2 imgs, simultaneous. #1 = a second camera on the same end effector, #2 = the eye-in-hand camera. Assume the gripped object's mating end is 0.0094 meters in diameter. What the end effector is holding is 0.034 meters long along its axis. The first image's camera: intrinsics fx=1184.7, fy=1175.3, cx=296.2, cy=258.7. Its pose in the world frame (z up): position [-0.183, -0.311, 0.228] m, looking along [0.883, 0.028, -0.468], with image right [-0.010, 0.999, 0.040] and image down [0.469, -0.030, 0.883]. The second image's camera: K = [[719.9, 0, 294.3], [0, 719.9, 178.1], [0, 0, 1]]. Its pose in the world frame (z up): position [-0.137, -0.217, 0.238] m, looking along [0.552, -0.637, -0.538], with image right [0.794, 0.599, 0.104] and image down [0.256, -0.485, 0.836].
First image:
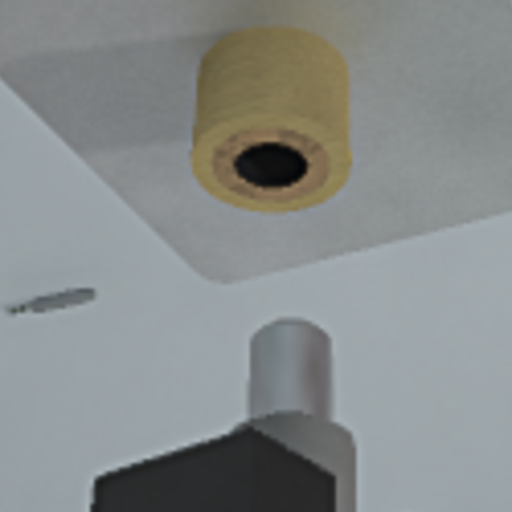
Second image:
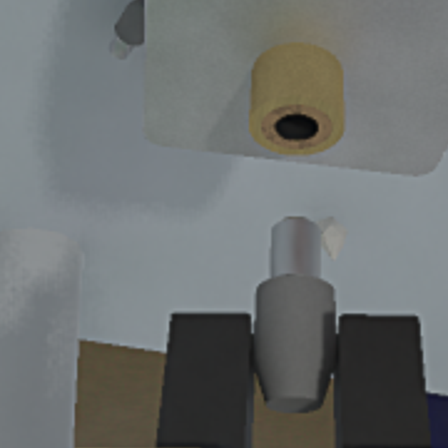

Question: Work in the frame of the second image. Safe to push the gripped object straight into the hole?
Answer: Not yet. Shift the gripped object 4 mm away from the viewer. Then push it straight in.
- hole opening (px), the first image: (271, 165)
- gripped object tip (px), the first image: (291, 332)
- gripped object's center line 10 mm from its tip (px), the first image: (290, 410)
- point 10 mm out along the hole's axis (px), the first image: (269, 228)
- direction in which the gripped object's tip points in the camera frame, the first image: [0.01, -0.83, 0.56]
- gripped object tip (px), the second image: (296, 224)
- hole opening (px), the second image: (296, 127)
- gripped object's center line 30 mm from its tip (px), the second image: (294, 380)
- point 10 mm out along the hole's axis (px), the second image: (296, 165)
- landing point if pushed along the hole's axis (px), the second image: (297, 116)
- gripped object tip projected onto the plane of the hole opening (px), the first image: (294, 156)
